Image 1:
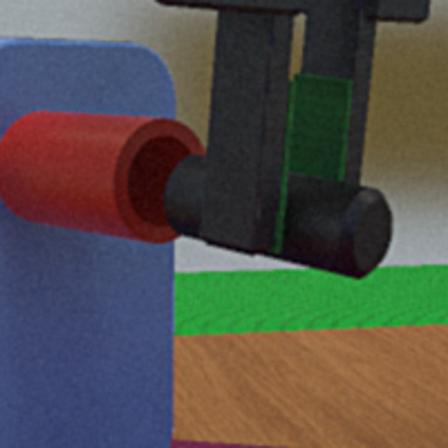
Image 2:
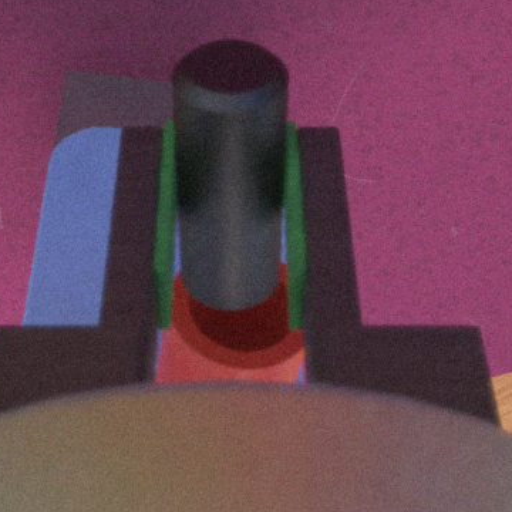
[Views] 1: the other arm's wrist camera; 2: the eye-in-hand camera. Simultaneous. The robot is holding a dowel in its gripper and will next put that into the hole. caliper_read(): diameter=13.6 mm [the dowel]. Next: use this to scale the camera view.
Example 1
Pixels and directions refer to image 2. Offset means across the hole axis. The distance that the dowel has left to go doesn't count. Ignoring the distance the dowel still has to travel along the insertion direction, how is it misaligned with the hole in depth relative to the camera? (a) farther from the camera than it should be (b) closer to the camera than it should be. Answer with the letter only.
a
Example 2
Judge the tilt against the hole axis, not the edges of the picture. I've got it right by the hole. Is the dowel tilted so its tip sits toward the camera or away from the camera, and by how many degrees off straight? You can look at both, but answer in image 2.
Tip toward the camera, 4°
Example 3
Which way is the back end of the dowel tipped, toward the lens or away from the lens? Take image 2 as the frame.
Away from the lens
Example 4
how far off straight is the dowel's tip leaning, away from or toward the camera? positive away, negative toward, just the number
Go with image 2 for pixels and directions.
-4°
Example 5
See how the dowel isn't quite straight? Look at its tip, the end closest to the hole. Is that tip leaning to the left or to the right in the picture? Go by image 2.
Right
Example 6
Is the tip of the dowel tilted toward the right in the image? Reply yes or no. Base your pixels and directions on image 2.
yes
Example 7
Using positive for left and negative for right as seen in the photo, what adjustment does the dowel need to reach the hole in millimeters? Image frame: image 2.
-2 mm
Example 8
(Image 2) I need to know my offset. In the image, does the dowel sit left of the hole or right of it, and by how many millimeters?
Left of it, 2 mm
